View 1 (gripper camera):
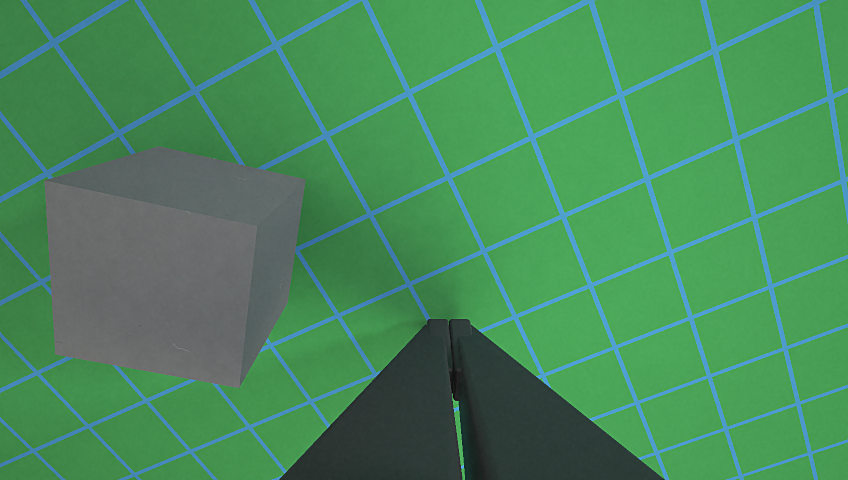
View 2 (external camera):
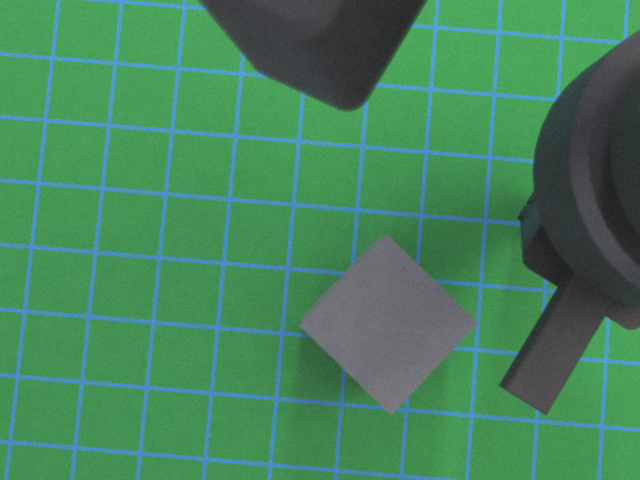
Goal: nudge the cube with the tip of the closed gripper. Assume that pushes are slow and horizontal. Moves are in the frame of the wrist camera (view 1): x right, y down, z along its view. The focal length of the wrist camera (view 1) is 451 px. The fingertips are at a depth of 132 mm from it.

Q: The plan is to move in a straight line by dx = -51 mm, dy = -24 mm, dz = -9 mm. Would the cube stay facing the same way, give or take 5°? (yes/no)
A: yes

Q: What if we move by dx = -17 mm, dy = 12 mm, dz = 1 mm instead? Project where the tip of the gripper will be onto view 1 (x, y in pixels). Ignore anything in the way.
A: (389, 372)

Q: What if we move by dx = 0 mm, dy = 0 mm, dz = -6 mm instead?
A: (449, 337)

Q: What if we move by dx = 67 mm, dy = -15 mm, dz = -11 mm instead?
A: (698, 285)

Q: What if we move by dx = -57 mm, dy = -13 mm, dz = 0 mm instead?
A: (253, 287)

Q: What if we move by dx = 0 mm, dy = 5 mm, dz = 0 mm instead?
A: (448, 348)
